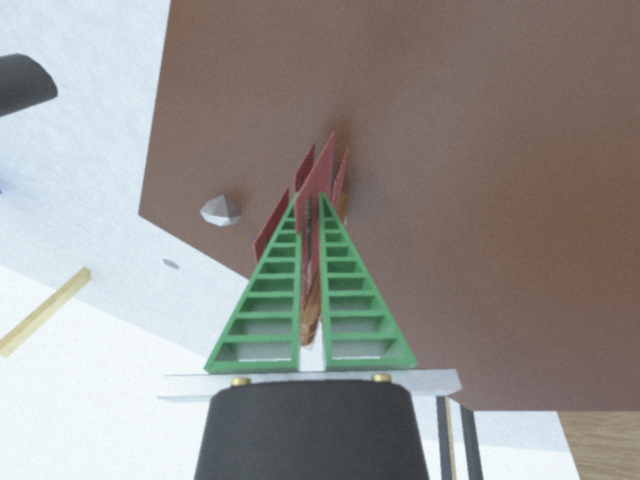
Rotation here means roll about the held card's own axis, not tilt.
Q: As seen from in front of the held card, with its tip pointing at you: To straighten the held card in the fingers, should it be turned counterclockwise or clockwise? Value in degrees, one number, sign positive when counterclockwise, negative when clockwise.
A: -19
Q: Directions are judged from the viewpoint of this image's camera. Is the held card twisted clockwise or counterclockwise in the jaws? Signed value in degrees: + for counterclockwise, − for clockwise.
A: -19
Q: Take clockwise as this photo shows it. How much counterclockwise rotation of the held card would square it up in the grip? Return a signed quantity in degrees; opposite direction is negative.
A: 19
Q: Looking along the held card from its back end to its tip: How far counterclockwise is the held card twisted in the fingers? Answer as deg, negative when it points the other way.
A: -19
